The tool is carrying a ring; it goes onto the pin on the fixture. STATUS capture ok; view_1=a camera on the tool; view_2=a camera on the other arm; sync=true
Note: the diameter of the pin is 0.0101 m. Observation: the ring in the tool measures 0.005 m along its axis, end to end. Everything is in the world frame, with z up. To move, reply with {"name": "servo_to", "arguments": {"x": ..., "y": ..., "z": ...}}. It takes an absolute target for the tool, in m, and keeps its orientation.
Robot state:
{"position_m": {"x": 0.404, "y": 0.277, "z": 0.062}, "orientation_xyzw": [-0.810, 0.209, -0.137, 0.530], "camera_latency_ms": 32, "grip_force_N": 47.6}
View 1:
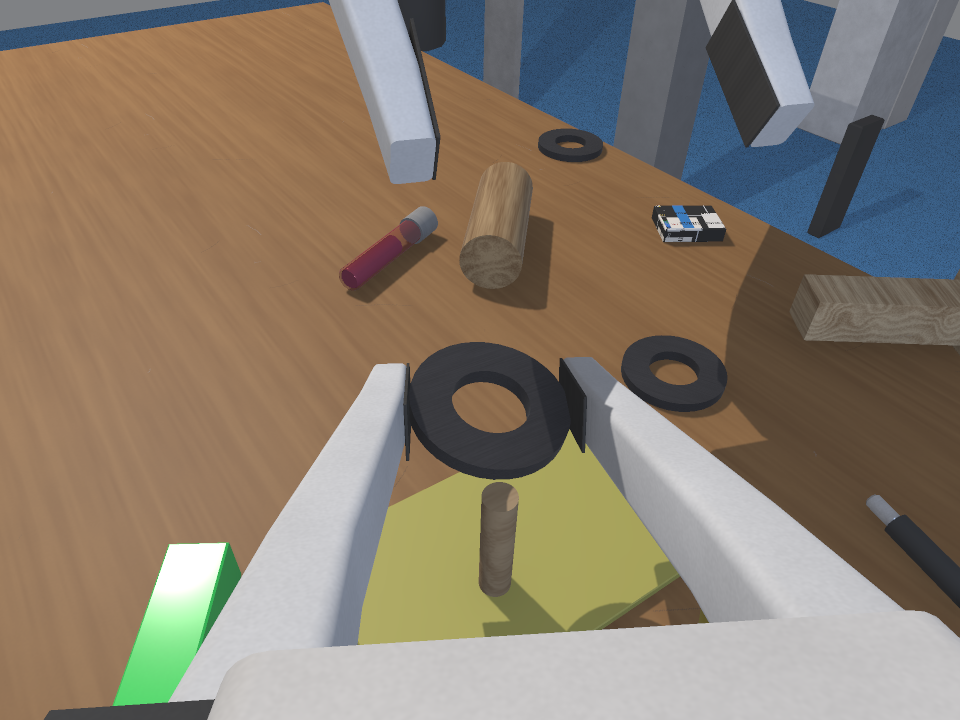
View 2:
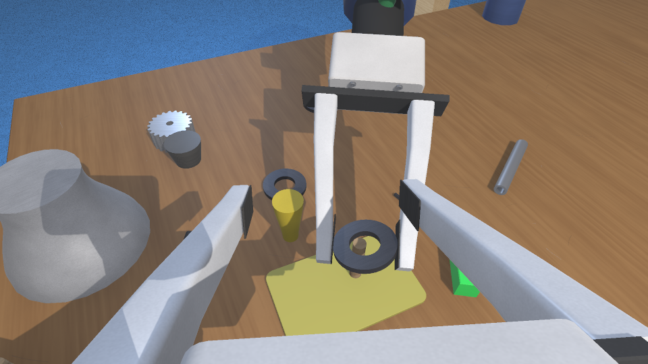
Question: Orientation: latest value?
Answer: [-0.810, 0.209, -0.137, 0.530]
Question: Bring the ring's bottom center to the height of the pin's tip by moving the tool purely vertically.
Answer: {"name": "servo_to", "arguments": {"x": 0.404, "y": 0.277, "z": 0.045}}
